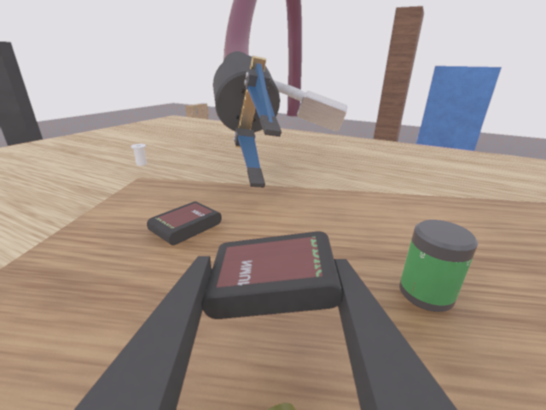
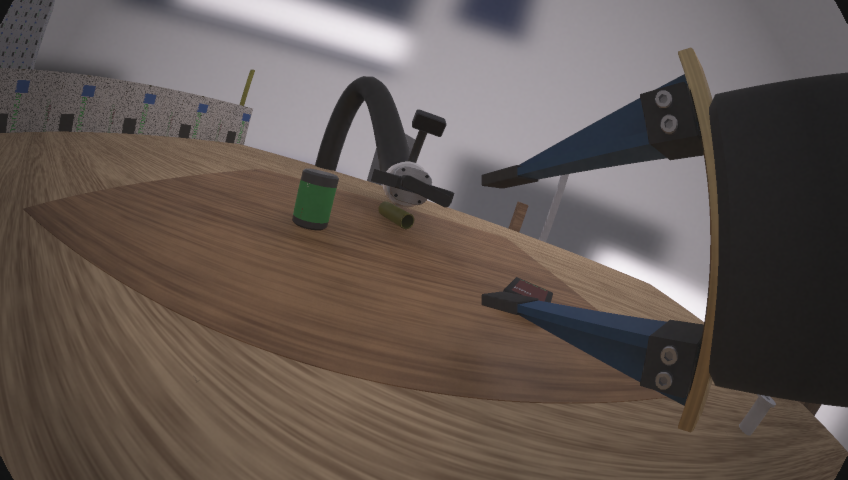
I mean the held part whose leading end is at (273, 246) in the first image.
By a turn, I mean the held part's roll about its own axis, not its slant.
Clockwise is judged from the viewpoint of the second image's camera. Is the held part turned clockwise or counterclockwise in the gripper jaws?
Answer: Clockwise

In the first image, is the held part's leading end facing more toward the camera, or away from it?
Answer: Away
